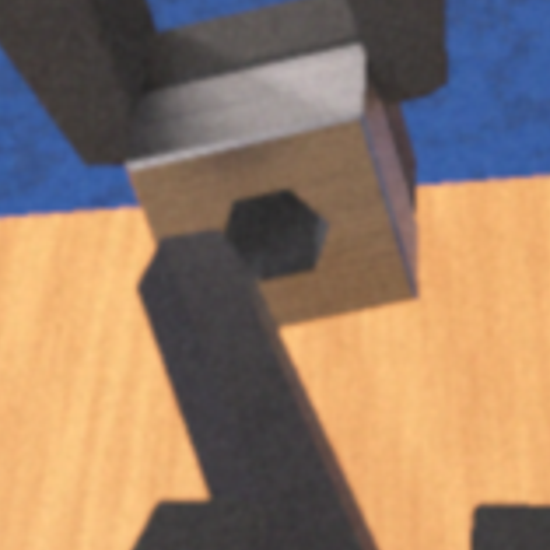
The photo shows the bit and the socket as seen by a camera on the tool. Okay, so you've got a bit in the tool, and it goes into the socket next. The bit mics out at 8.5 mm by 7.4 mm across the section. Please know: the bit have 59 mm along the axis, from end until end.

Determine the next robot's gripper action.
Swing the bit's back end 15° to the left and 6° away from the viewer, pivoting on its tip. Turn it 13° anticlockwise, as seen from its back end. Shift the bit 5.8 mm to the right and 2.5 mm away from the viewer. Then guide it straight in.
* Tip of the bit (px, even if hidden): (192, 274)
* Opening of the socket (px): (274, 235)
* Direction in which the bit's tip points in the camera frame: [-0.26, -0.38, 0.89]
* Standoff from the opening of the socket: 10.1 mm
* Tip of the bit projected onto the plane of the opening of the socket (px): (202, 200)
